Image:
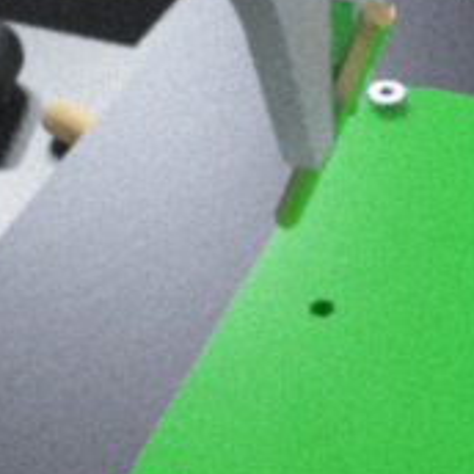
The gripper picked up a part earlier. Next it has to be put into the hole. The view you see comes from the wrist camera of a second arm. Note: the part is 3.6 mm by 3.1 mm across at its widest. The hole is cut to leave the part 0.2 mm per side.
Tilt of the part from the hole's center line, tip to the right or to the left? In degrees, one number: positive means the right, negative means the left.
-12.3

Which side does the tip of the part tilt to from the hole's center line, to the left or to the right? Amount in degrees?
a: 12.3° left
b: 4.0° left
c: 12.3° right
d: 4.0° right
a

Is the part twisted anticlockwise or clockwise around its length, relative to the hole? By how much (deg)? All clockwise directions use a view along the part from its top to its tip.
Can't tell exactly from this view: probably between 28.0° clockwise and 9.0° anticlockwise. A closer look or another angle would help.

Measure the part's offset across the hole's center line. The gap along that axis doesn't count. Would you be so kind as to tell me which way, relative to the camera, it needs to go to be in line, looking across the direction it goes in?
Away from the camera

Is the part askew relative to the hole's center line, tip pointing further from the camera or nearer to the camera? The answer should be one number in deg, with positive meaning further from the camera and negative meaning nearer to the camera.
25.5

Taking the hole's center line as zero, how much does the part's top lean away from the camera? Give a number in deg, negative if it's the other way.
-25.5

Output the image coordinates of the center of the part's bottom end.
(286, 219)

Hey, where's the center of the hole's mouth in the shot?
(321, 308)

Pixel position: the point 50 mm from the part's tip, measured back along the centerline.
(372, 24)

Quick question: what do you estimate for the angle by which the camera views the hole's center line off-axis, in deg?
45.5°

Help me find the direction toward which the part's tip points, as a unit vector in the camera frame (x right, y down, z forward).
[-0.17, 0.44, 0.88]

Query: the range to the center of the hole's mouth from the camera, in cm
20.4 cm

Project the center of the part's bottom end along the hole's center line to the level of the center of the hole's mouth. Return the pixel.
(293, 319)

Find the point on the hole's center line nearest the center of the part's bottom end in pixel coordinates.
(316, 207)
